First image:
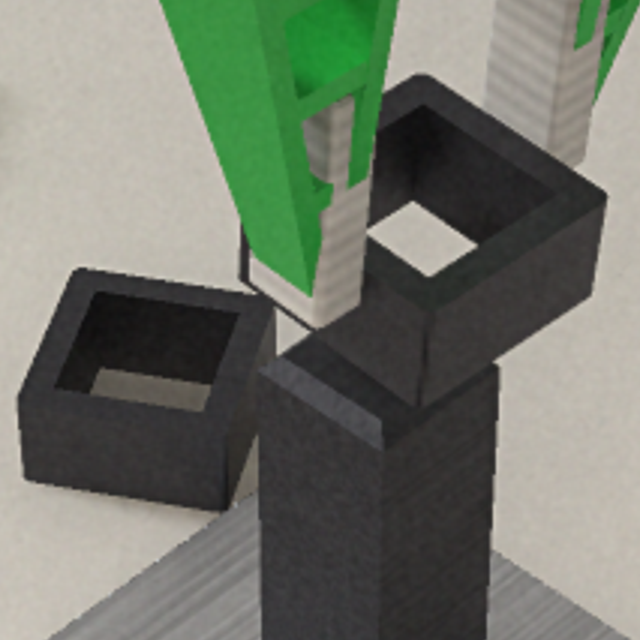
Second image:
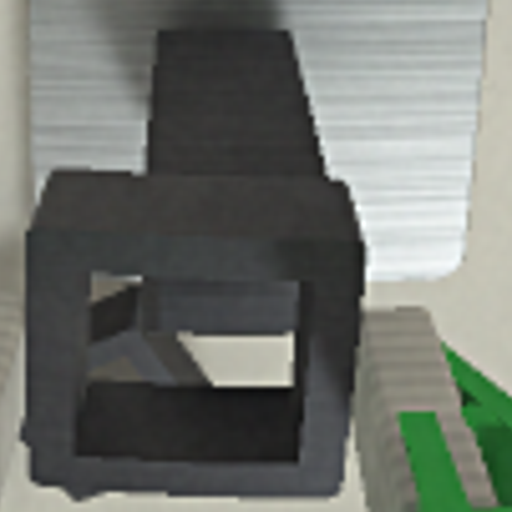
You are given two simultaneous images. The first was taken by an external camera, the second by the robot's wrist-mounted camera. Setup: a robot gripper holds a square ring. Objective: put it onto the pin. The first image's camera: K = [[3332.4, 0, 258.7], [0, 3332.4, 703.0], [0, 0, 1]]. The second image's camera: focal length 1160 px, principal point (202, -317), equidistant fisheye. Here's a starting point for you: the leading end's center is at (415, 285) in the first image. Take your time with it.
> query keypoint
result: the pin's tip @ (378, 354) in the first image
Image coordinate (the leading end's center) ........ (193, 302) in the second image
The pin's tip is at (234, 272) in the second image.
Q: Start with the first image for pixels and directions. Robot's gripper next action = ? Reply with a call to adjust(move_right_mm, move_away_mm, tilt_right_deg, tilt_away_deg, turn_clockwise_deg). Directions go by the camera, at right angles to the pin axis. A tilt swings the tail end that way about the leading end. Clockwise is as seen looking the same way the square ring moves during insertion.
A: adjust(-3.8, -2.3, -3, 1, -1)
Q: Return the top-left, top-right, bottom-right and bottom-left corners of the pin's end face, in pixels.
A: (281, 356), (376, 291), (476, 353), (382, 421)
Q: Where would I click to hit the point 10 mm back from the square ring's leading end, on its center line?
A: (422, 215)
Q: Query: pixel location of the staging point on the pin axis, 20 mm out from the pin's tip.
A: (381, 213)
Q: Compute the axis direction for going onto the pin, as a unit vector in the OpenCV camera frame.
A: [0.01, 0.68, 0.74]
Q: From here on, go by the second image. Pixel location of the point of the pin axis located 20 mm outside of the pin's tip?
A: (242, 382)
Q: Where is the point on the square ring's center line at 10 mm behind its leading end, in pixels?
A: (191, 353)
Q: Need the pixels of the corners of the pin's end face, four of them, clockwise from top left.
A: (161, 209), (312, 210), (304, 330), (160, 329)
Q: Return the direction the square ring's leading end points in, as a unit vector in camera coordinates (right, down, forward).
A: [0.01, 0.03, 1.00]
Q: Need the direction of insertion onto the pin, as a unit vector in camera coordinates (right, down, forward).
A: [-0.01, -0.03, 1.00]
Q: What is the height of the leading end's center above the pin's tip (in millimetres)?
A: 8.1 mm
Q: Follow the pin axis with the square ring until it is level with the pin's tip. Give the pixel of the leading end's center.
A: (193, 262)
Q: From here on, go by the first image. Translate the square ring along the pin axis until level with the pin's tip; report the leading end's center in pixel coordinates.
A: (413, 341)
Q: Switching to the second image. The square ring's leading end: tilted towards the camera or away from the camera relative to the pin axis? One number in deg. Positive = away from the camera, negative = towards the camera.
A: 4
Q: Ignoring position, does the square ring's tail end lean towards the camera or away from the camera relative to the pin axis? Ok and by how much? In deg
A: towards, 4 deg
